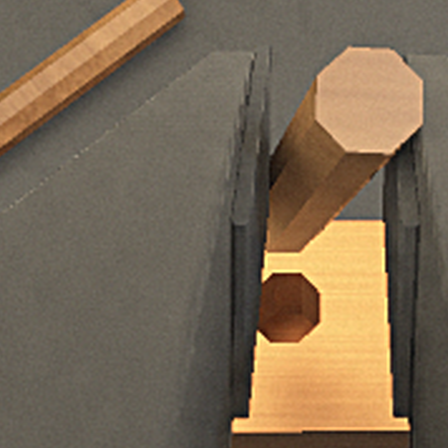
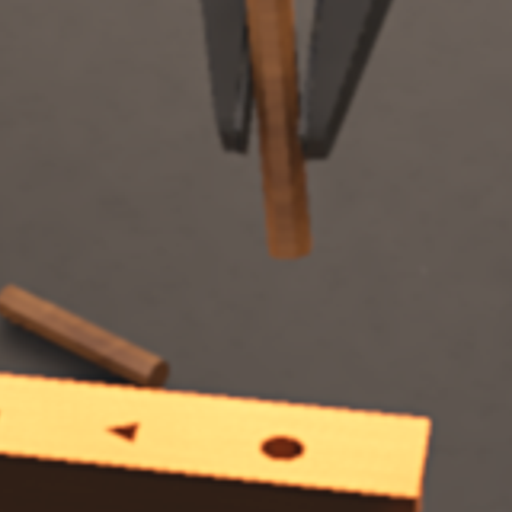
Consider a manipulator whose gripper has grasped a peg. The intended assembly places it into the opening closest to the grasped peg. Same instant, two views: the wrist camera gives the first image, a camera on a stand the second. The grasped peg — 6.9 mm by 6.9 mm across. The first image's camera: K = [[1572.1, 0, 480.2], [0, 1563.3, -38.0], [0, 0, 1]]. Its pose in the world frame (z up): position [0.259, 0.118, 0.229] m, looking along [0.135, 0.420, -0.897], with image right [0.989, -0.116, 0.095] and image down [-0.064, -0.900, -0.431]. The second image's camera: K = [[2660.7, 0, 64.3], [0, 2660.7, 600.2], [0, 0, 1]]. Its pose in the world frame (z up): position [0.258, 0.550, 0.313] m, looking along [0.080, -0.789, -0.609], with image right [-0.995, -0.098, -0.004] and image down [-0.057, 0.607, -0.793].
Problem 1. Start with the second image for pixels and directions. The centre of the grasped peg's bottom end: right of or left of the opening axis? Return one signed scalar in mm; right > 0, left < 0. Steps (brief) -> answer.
Bottom at (290, 251), opening at (282, 448)
Gap along the axis ≈ 39.3 mm
Pushed straight in, it lands at (279, 445)
Its miss has a component of 2.9 px left
Scale that way ≈ 5.69 px/mm
Offset = 2.9 / 5.69 = 0.5 mm
Final answer: -0.5
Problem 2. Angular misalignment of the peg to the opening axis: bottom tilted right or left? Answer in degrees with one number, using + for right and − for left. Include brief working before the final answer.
Bottom at (290, 251)
30 mm back along its center line: (276, 78)
If it were straight, that would be at (299, 88)
The difference has a component of 23.8 px left
At about 6.22 px/mm, that's 23.8 / 6.22 = 3.8 mm
Its tail end leans asin(3.8 / 30) = 7° that way, so its bottom points right
Final answer: 7
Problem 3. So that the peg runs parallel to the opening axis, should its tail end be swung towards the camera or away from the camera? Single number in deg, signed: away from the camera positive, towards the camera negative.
-8
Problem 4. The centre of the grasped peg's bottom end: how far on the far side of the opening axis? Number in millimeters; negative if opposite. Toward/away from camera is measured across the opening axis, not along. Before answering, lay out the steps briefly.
The second image: bottom at (290, 251), opening at (282, 448)
The first image: bottom at (284, 214), opening at (285, 307)
Let g be the gap along the axis, d the offset away from the second image's camera, and s the offset to the right in the second image
s ≈ -0.5 mm
In the second image it looks 32.9 mm out along the axis: 0.83 g + 0.56 d = 32.9
In the first image it looks 8.3 mm out along the axis: 0.23 g - 0.97 d = 8.3
Solving: g = 39.1 mm, d = 0.7 mm
Final answer: 0.7
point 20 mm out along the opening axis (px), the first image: (282, 262)
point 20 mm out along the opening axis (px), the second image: (287, 351)
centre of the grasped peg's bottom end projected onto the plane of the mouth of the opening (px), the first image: (290, 313)
